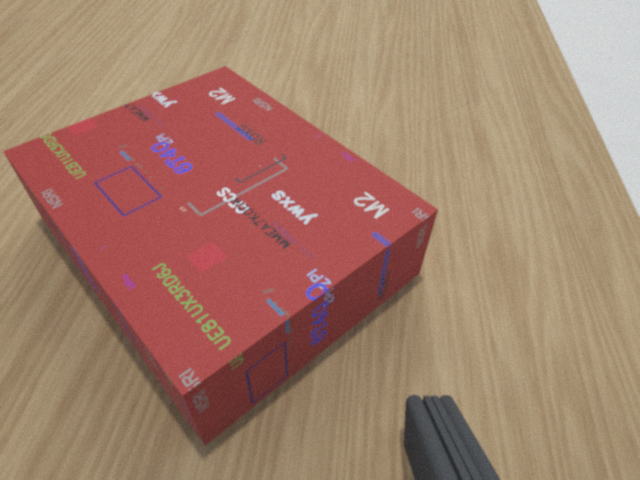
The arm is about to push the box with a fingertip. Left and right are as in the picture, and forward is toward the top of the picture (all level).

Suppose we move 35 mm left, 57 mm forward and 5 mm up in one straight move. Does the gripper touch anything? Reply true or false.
true

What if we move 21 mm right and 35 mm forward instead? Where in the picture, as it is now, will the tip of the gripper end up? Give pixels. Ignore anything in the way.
[481, 302]

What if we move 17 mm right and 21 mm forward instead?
[481, 347]
